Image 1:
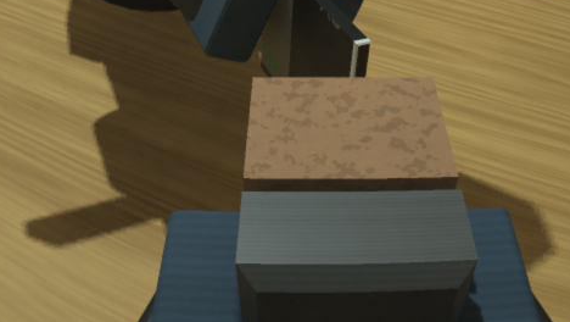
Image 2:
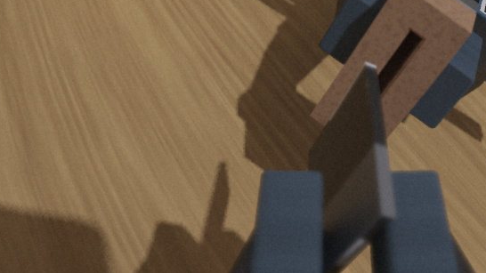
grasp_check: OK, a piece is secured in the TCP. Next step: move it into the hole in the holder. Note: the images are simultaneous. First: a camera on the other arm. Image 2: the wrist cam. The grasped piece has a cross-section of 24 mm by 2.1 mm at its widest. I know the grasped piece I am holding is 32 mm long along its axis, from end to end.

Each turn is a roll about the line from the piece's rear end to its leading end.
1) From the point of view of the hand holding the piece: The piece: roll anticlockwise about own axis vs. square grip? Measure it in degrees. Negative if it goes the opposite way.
-24
